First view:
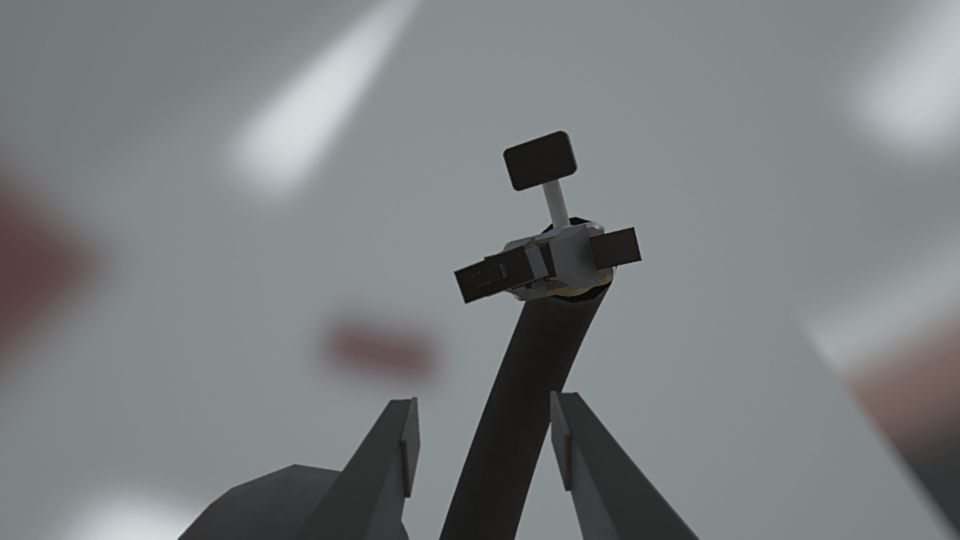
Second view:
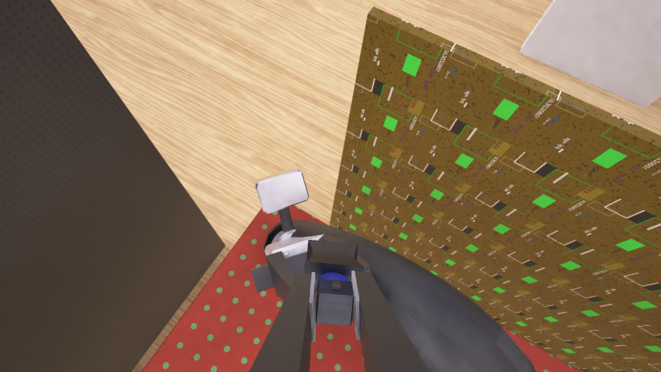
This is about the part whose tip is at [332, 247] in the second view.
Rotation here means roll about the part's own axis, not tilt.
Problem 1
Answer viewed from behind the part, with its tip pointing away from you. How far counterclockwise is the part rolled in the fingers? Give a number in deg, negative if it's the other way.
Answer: -8
